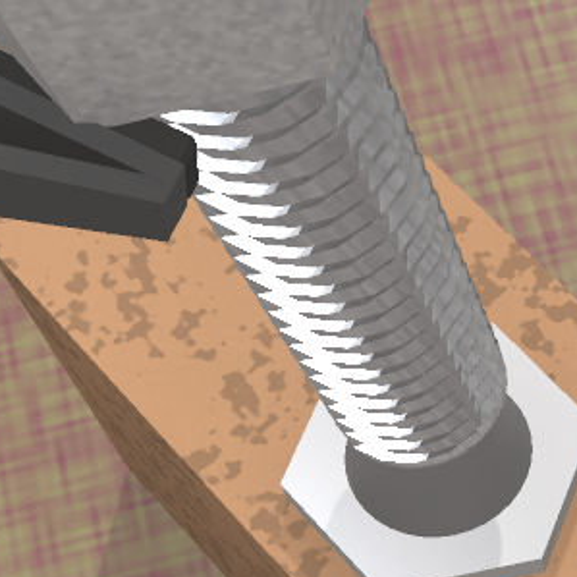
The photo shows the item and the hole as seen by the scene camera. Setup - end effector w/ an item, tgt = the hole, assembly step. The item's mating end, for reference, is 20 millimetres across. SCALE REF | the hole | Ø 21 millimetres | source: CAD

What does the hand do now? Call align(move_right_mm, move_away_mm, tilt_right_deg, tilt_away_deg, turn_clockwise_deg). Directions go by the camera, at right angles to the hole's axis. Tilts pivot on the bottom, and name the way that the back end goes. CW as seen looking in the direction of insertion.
align(-0.1, -3.6, 5, 1, 0)
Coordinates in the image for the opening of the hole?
[438, 452]
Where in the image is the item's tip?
[421, 390]
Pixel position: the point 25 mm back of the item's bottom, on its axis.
[360, 273]
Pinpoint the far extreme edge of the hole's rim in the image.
[415, 375]
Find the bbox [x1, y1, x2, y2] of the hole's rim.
[344, 371, 532, 536]
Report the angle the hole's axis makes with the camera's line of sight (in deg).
29
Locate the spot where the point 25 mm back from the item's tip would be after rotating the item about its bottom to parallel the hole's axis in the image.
[382, 262]
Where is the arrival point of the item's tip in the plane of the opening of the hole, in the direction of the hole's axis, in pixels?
[431, 425]
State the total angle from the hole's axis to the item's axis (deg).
5
